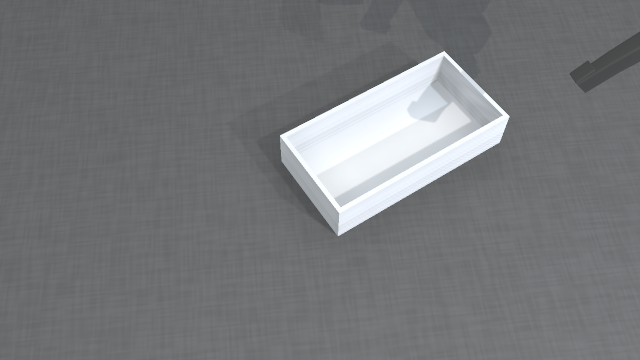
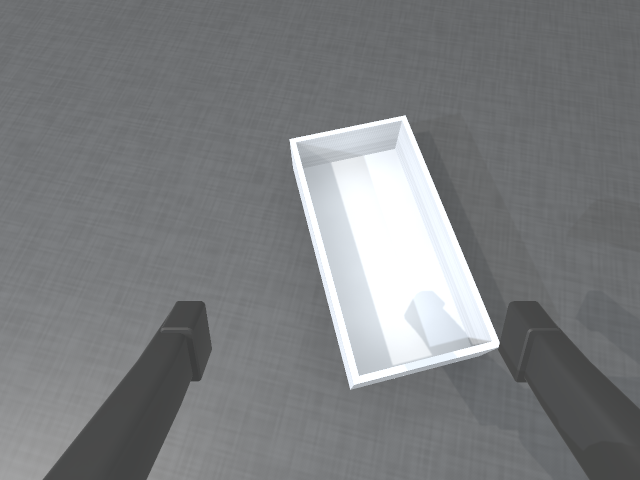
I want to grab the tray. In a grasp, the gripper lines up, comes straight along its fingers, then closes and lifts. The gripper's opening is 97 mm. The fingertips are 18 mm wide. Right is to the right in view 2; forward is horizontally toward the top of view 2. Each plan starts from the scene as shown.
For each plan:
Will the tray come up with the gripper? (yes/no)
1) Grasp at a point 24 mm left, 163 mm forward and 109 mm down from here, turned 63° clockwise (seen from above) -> no
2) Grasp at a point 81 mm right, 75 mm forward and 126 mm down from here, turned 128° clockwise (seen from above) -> yes
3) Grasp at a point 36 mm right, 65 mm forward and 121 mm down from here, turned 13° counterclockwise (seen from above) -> yes
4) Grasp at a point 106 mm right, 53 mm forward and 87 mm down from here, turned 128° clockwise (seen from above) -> no
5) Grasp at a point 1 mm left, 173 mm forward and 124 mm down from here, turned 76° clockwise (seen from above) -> yes
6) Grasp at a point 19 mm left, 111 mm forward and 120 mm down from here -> yes
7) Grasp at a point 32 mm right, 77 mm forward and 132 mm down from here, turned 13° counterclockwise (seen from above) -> yes
